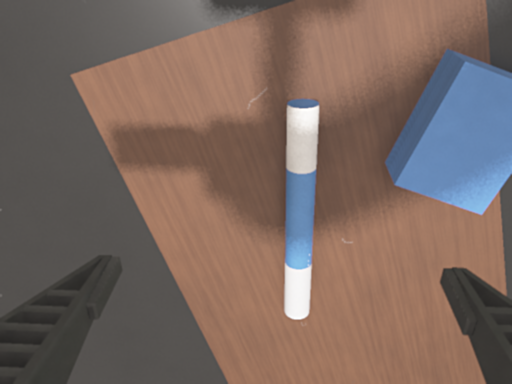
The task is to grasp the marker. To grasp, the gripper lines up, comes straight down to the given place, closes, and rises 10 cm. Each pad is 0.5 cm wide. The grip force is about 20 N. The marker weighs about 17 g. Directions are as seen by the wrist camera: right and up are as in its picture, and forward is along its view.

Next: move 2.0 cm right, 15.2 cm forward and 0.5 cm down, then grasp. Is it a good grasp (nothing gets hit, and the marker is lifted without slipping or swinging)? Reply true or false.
true

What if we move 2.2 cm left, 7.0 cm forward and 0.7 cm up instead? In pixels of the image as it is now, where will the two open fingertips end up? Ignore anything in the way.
(117, 220) and (314, 226)

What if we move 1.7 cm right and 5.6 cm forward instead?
(208, 239) and (423, 246)

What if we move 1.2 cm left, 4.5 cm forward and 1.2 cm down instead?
(124, 277) and (352, 286)

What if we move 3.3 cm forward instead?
(151, 247) and (399, 255)

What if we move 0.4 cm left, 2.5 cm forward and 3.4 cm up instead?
(132, 141) and (392, 147)
